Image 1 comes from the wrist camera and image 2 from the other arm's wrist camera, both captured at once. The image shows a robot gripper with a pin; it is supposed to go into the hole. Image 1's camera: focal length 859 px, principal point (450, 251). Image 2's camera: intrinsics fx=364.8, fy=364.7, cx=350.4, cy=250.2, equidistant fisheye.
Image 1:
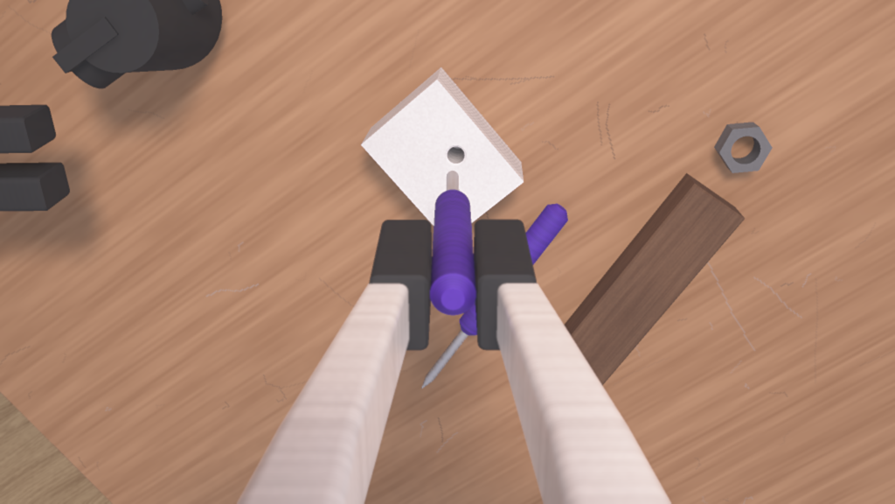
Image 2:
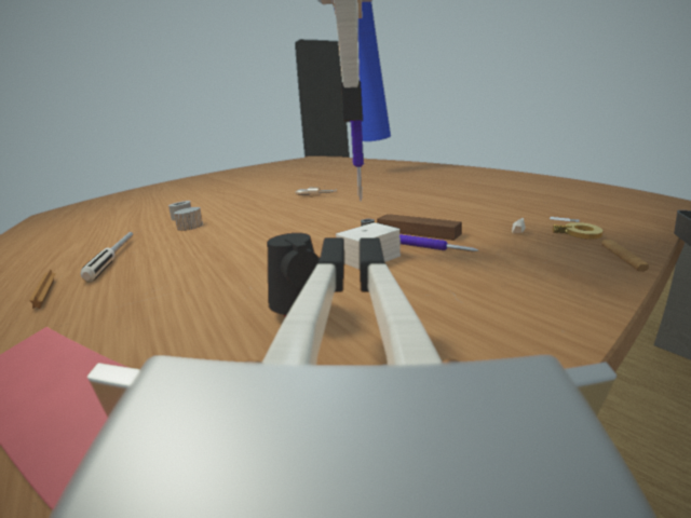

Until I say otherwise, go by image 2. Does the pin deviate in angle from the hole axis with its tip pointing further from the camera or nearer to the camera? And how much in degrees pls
nearer, 2 degrees
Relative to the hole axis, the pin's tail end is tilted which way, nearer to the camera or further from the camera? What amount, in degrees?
further, 2 degrees
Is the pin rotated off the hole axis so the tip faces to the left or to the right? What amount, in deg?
left, 1 degree
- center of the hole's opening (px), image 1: (455, 155)
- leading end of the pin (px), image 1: (452, 171)
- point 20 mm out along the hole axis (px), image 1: (452, 176)
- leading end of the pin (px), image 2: (360, 202)
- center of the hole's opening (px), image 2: (364, 230)
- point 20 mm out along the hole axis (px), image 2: (362, 203)
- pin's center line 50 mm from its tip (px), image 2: (356, 131)
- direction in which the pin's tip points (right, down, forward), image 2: [0.06, 0.96, 0.29]
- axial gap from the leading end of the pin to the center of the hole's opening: 21 mm
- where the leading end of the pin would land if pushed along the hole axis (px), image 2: (362, 230)
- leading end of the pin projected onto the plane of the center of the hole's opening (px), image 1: (455, 150)
